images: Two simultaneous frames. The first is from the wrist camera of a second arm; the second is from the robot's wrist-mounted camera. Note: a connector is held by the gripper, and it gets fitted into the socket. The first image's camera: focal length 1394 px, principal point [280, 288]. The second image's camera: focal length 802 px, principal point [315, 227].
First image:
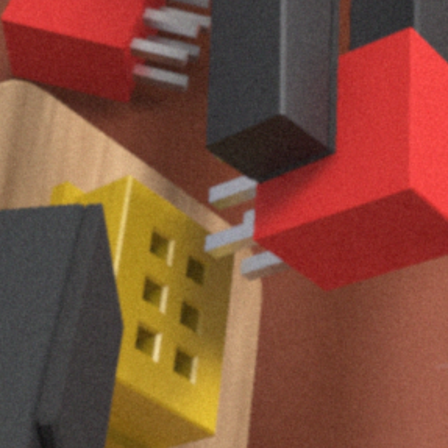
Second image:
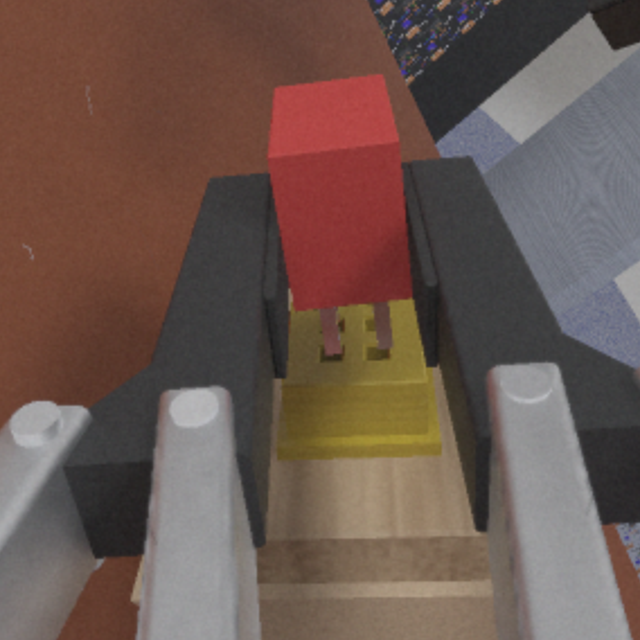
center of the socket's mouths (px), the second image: [353, 324]
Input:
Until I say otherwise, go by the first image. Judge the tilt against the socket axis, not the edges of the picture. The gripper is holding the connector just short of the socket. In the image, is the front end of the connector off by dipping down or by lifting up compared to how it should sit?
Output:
up
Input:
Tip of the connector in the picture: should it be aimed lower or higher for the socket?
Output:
lower
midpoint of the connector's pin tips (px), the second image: [356, 315]
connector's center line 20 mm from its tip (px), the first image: [345, 171]
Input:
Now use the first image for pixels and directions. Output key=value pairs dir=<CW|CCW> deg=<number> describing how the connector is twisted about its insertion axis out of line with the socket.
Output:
dir=CCW deg=3.1
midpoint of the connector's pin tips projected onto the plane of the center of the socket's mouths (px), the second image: [360, 366]
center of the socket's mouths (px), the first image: [173, 304]
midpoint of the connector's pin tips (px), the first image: [232, 211]
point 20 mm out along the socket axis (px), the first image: [279, 267]
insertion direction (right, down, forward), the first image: [-0.78, 0.26, 0.57]
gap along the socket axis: 11 mm
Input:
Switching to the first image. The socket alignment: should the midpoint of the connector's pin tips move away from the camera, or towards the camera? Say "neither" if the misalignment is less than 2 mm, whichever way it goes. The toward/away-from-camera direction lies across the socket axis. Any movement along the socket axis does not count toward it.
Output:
towards
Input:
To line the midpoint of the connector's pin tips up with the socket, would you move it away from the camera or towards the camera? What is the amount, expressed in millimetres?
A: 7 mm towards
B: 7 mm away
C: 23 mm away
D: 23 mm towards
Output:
A
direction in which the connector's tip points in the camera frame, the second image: [0.13, 0.86, 0.50]
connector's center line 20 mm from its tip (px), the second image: [342, 209]
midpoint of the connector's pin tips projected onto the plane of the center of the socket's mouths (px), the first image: [177, 232]
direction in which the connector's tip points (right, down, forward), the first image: [-0.80, 0.25, 0.54]
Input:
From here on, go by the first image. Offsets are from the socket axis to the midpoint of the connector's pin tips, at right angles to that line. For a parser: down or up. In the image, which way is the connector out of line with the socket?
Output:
up
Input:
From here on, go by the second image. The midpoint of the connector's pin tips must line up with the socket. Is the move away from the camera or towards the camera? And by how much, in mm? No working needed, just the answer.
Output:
12 mm away
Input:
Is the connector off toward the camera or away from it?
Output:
toward
